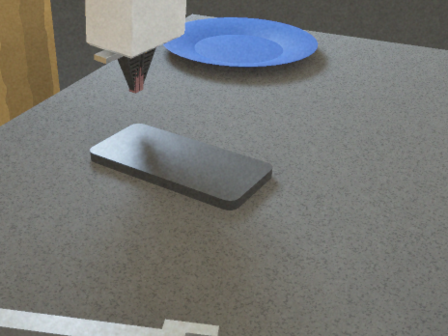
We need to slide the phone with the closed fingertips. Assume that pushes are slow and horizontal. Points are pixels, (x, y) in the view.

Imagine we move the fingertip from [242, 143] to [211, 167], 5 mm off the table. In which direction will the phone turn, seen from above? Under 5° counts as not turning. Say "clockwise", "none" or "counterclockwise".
clockwise
